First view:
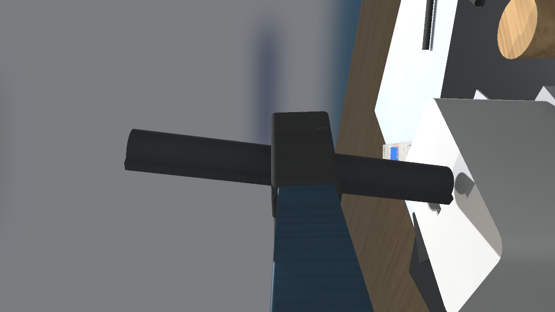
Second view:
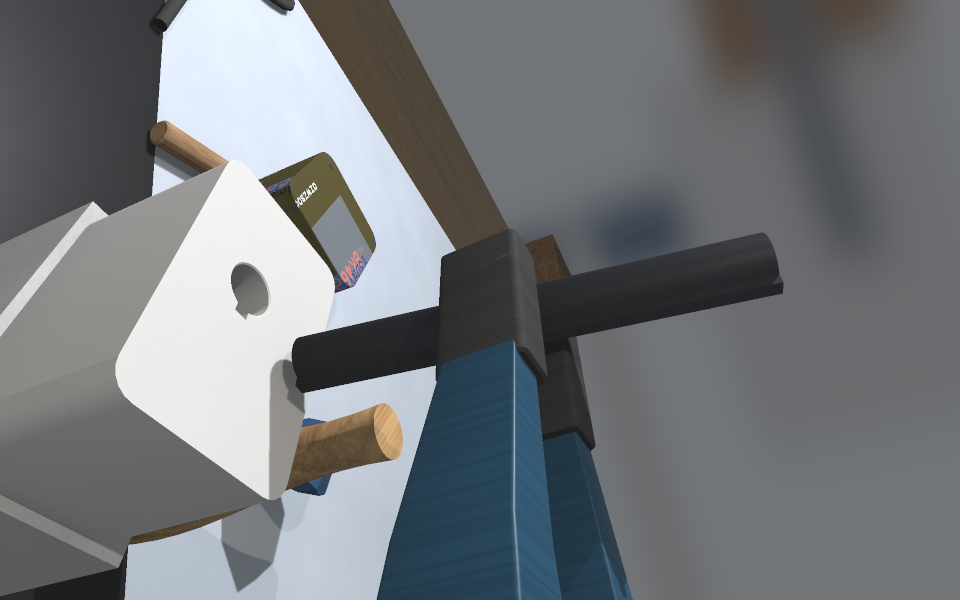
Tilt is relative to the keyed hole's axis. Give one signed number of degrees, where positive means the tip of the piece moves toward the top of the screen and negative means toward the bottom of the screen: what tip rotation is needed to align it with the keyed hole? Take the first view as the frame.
5
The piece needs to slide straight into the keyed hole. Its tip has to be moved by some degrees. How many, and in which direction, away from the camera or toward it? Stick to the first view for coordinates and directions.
5 degrees, toward the camera.
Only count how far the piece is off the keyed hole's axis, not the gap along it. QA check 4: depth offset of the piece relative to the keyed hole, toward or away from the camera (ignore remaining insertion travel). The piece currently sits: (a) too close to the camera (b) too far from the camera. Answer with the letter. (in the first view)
a
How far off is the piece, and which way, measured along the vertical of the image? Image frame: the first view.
3.6 mm toward the top
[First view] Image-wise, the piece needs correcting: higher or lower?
Lower
